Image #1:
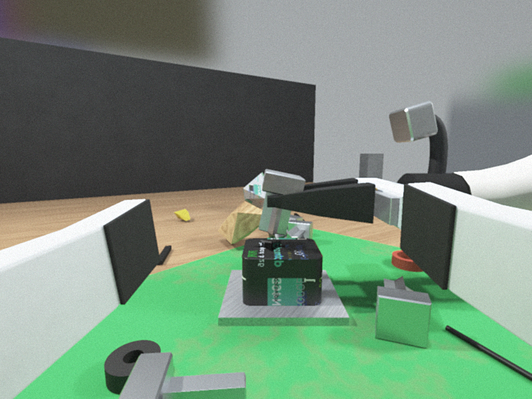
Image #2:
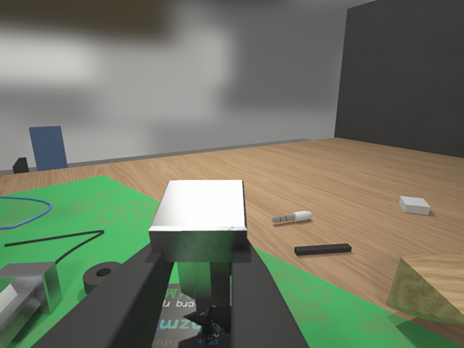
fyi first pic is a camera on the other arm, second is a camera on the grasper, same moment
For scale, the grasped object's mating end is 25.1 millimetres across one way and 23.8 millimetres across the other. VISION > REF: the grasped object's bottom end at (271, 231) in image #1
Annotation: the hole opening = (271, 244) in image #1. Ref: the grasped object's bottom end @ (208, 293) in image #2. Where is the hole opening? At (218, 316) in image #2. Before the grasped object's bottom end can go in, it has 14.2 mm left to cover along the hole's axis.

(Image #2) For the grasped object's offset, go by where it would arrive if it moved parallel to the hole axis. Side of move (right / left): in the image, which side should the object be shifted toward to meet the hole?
Right

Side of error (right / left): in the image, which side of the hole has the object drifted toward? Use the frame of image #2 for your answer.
Left

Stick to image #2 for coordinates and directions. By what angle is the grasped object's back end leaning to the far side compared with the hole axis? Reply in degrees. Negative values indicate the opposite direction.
-11.7
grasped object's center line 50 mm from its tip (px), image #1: (283, 177)
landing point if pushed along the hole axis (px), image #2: (209, 317)
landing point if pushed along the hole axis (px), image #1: (271, 246)
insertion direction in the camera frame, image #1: [0.00, 0.99, 0.16]
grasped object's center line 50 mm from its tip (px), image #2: (202, 207)
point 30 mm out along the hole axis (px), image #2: (217, 264)
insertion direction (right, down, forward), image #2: [0.00, 0.96, 0.28]
